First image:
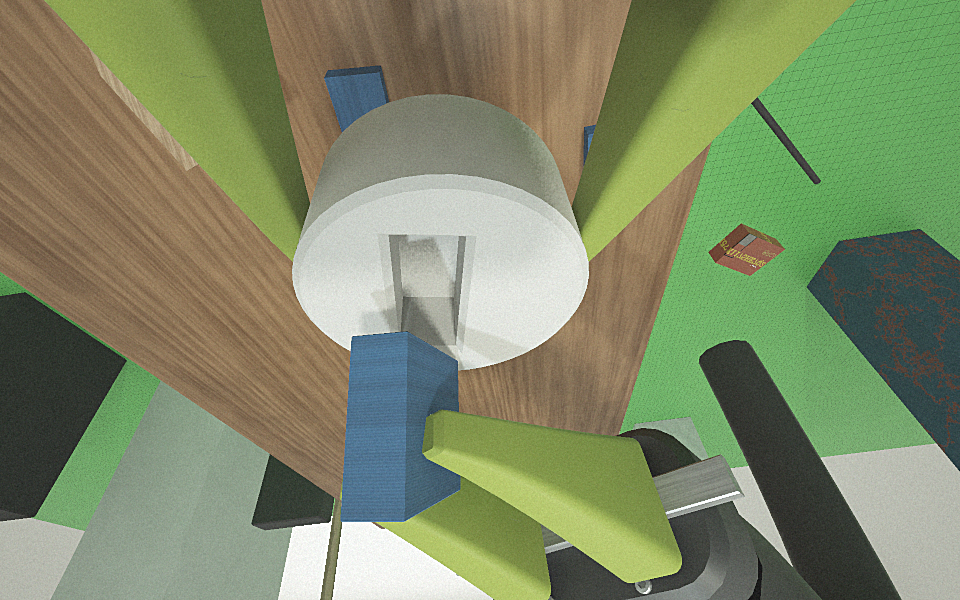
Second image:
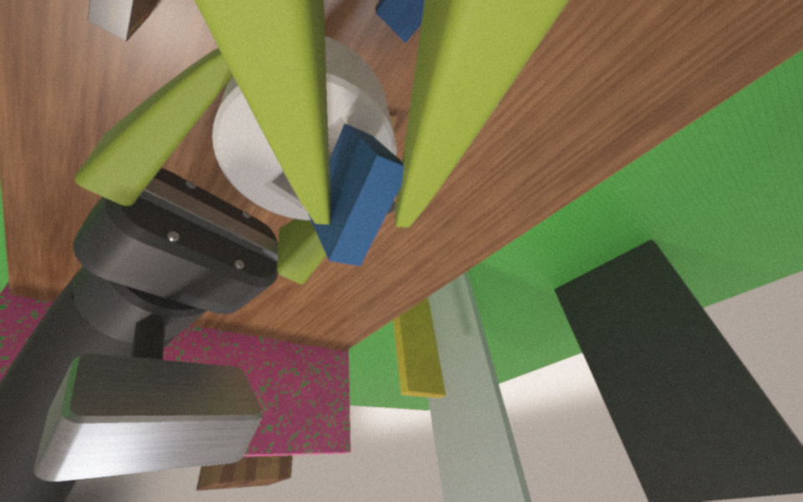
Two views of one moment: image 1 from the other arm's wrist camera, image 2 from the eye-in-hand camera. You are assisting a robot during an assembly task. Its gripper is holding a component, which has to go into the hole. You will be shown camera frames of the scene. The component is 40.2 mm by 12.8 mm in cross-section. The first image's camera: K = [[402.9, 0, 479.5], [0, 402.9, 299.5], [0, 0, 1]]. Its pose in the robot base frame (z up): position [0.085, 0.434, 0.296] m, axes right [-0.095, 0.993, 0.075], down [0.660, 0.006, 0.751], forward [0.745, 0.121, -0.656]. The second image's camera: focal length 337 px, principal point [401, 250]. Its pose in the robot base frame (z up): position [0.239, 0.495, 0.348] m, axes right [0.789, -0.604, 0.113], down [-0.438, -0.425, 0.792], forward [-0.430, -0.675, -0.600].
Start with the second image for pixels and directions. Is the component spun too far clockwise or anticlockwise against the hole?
anticlockwise
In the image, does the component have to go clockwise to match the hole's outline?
Yes.
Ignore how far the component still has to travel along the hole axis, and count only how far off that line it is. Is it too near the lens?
Yes
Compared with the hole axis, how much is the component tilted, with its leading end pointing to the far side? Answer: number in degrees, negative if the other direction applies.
+15.9
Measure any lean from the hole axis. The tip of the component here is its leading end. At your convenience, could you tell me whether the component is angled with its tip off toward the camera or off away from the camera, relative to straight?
Away
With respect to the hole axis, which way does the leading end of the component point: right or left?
Left
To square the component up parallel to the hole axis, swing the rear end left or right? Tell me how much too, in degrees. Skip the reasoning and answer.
14.0 degrees left
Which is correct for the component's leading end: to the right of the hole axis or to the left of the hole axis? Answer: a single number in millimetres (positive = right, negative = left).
+8.0
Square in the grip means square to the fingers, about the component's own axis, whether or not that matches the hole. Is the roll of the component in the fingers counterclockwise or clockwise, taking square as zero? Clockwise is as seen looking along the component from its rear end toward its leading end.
Clockwise
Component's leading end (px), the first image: [413, 350]
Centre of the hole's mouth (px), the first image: [427, 305]
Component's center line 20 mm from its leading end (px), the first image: [412, 431]
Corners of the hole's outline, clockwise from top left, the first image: [387, 240], [466, 242], [456, 350], [399, 351]
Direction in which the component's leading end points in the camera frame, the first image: [-0.04, -0.95, 0.31]
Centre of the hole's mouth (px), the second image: [319, 167]
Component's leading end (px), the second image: [339, 175]
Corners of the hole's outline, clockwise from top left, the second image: [270, 184], [342, 122], [371, 149], [301, 204]
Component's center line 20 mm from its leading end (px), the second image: [354, 196]
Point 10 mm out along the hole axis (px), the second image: [319, 182]
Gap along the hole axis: 8.7 mm
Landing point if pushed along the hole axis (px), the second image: [338, 162]
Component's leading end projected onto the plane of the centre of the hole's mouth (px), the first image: [414, 323]
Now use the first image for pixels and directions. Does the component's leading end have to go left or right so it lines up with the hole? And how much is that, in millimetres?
3.3 mm right
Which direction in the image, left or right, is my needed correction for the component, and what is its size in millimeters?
Right, 3.3 mm
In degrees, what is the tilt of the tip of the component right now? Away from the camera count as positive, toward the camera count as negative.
-21.0°
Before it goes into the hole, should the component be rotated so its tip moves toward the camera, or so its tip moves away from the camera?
It should be rotated so its tip moves away from the camera.
